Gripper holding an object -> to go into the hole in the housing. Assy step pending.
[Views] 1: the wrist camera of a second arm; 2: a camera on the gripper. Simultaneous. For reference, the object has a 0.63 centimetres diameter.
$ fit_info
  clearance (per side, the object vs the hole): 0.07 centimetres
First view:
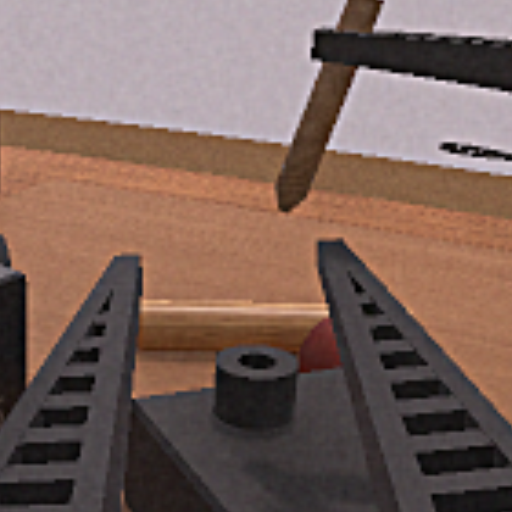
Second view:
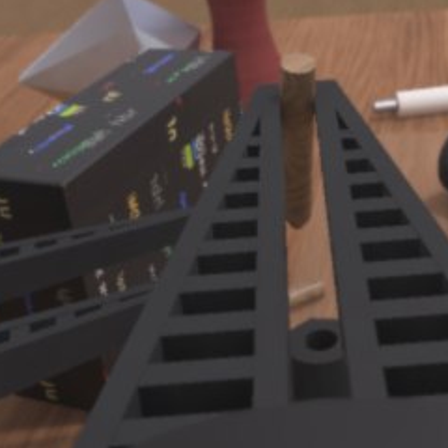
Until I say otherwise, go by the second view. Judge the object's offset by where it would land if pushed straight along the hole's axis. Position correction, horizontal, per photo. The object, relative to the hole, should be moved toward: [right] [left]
Right
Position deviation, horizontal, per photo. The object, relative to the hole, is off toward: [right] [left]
Left
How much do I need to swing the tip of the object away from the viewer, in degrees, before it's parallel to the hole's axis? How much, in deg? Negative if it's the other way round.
-17
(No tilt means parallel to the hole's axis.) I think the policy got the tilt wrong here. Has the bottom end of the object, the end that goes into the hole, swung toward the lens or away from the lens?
away
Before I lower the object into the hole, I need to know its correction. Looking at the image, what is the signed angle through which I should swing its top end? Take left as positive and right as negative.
5°
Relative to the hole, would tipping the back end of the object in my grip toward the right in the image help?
No
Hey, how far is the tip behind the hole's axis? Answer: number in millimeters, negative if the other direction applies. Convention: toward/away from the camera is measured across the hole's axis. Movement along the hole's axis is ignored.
-3
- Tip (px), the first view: [283, 210]
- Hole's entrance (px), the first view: [257, 361]
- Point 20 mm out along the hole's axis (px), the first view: [263, 263]
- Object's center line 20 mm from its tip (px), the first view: [323, 109]
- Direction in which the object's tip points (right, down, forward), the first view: [-0.35, 0.90, 0.24]
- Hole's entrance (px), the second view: [320, 339]
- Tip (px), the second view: [296, 226]
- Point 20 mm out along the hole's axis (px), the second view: [311, 263]
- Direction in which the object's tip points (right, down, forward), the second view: [-0.01, 0.79, 0.61]
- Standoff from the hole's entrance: 31 mm
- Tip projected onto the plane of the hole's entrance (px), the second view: [312, 350]
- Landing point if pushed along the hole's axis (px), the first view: [271, 367]
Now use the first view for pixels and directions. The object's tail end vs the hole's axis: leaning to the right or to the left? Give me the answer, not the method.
Right
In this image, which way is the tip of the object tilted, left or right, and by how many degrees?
Left, 17 degrees
